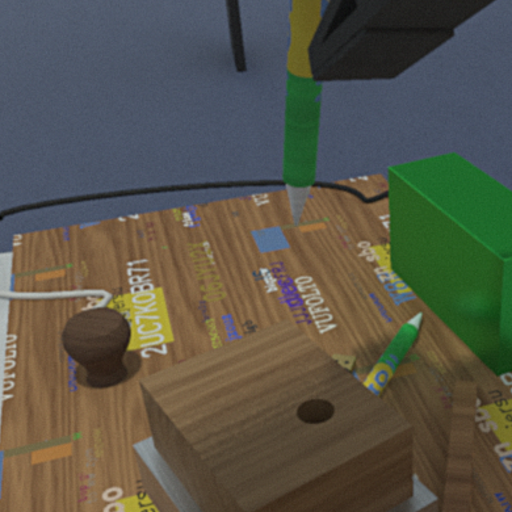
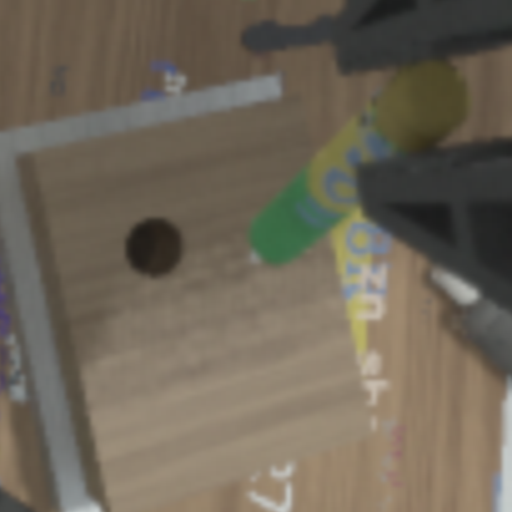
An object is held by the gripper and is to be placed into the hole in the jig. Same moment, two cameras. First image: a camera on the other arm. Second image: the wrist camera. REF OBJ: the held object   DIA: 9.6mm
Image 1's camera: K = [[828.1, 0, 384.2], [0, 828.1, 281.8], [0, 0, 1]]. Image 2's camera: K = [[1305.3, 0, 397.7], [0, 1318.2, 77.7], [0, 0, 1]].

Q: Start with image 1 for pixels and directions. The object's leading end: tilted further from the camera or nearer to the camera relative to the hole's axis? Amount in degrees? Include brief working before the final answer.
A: If it were straight, the object would be seen about 63° from end-on
It's seen about 50° from end-on
Its rear end leans 63 - 50 = 13° nearer to the camera, so its leading end points further from the camera
So: 13 degrees further

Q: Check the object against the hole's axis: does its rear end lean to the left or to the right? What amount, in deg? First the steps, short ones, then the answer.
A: Leading end at (296, 225)
50 mm back along its center line: (304, 81)
If it were straight, that would be at (281, 64)
The difference has a component of 21.2 px to the right
At about 3.69 px/mm, that's 21.2 / 3.69 = 5.7 mm
Its rear end leans asin(5.7 / 50) = 7° that way, so its leading end points to the left
So: 7 degrees right

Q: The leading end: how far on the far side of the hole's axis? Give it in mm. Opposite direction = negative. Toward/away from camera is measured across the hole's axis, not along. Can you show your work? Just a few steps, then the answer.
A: Image 1: leading end at (296, 225), hole at (315, 411)
Image 2: leading end at (252, 258), hole at (154, 247)
Let g be the gap along the axis, d the offset away from image 1's camera, and s the offset to the right in image 1
s ≈ -0.8 mm
In image 1 it looks 57.1 mm out along the axis: 0.76 g + 0.65 d = 57.1
In image 2 it looks -0.3 mm across the axis (down is positive): 0.99 d - 0.14 s = -0.3
Solving: g = 75.5 mm, d = -0.4 mm
So: -0.4
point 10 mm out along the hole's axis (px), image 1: (313, 389)
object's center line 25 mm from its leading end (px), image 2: (288, 226)
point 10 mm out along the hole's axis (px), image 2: (164, 248)
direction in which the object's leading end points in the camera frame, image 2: [-0.33, 0.33, 0.88]
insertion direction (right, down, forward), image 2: [-0.39, 0.09, 0.92]
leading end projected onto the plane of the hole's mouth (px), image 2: (158, 246)
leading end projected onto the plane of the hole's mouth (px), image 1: (313, 412)
